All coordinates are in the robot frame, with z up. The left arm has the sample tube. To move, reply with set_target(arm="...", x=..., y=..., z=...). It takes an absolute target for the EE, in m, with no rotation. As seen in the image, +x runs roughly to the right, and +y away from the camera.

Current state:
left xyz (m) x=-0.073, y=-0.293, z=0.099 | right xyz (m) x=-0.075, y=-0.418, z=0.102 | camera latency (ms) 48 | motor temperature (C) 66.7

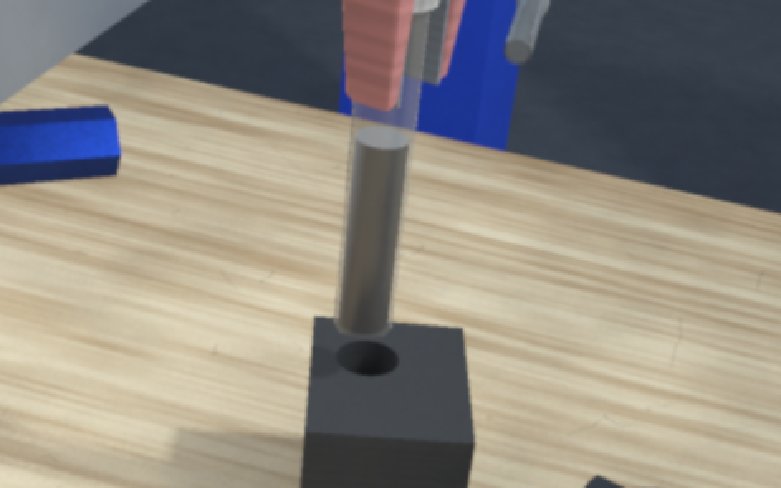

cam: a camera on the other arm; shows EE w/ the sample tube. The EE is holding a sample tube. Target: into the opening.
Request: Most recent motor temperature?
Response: 66.7 C
